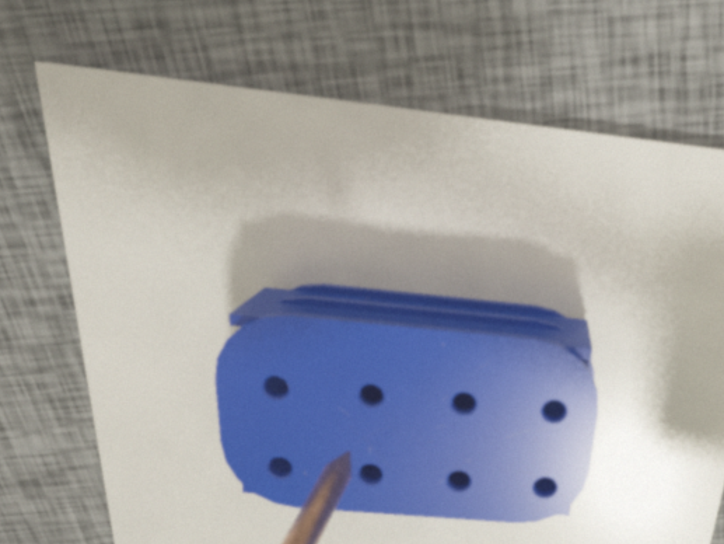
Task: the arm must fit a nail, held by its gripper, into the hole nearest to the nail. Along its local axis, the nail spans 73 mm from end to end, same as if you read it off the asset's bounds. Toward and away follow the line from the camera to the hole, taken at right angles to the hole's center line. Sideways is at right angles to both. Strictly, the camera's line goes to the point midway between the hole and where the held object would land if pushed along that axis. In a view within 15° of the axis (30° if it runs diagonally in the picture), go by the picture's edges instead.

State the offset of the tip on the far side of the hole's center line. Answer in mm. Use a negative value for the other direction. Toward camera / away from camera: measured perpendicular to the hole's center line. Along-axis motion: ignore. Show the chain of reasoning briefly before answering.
Tip at (348, 452), hole at (370, 395)
Gap along the axis ≈ 29.4 mm
Pushed straight in, it lands at (379, 393)
Its miss has a component of 5.8 px toward the camera
Scale that way ≈ 3.51 px/mm
Offset = 5.8 / 3.51 = 1.7 mm
Answer: -1.7
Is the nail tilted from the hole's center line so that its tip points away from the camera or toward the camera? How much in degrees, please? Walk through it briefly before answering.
Tip at (348, 452)
30 mm back along its center line: (303, 538)
If it were straight, that would be at (302, 540)
The difference has a component of 2.7 px toward the camera
At about 4.74 px/mm, that's 2.7 / 4.74 = 0.6 mm
Its rear end leans asin(0.6 / 30) = 1° that way, so its tip points away from the camera
Answer: 1° away
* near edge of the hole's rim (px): (375, 386)
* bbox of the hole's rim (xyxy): [358, 385, 382, 406]
